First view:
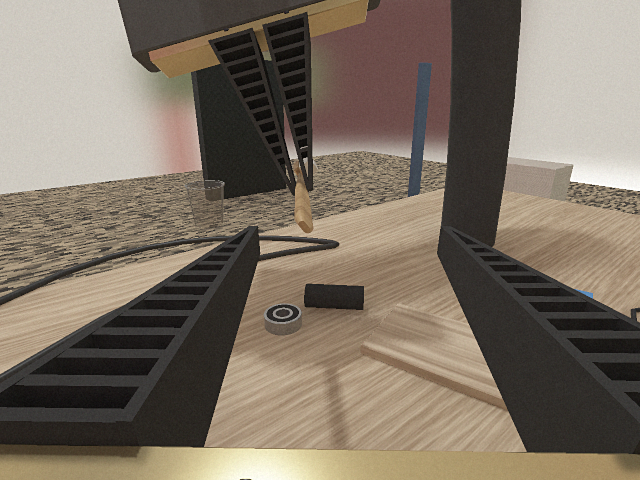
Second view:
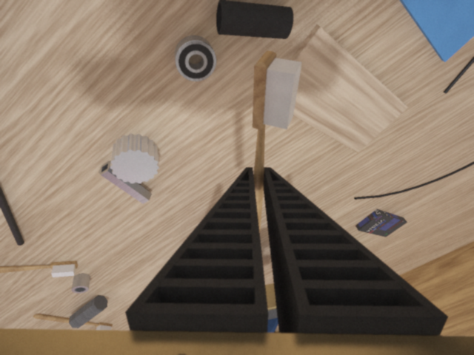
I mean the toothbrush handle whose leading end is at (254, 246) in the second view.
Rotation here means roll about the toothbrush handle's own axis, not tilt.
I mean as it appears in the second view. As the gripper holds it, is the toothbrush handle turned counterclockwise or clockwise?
Clockwise
